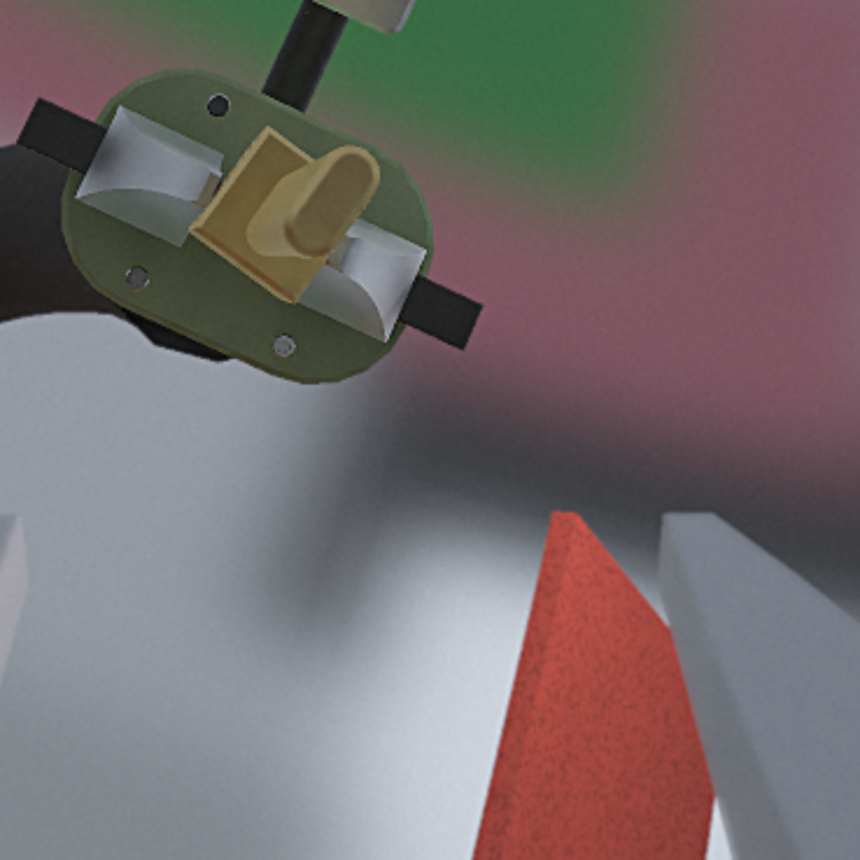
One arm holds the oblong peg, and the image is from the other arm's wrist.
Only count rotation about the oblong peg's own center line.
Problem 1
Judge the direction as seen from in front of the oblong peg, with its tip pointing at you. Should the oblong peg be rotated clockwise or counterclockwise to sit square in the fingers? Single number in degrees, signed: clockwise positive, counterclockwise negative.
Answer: -11
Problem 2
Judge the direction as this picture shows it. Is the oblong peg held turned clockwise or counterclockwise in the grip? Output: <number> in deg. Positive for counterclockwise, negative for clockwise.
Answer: -11
